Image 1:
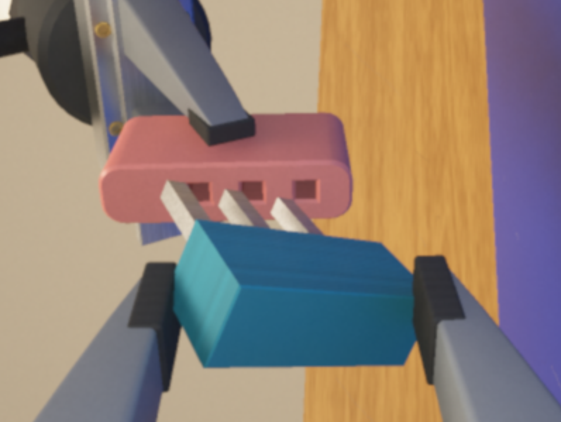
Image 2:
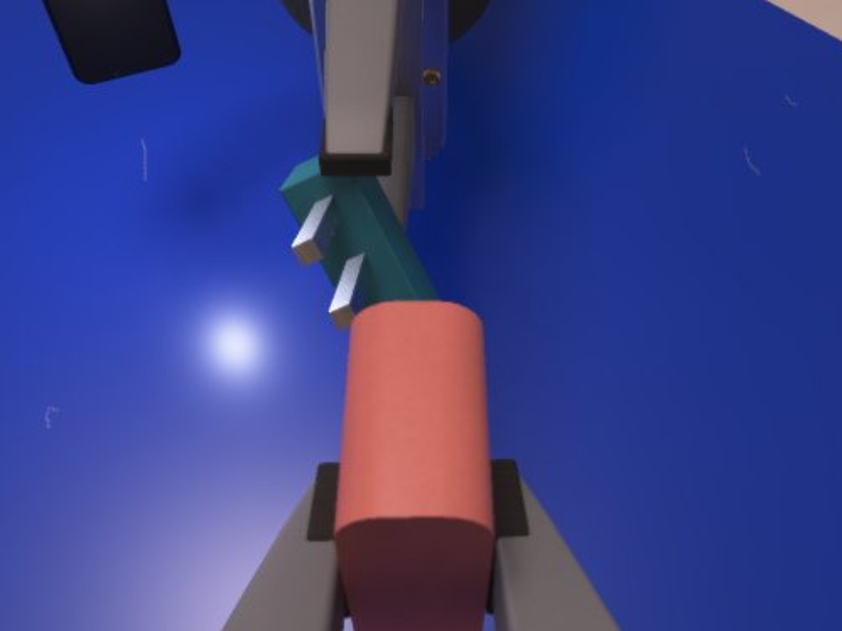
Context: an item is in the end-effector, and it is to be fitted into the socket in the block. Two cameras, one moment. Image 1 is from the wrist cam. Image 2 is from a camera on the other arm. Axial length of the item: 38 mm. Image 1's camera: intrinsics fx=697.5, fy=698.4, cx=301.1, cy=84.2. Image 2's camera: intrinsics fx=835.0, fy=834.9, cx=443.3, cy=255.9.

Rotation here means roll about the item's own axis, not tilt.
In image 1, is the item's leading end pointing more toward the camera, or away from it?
Away
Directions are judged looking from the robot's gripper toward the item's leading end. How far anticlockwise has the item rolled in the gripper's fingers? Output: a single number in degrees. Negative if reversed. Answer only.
-26
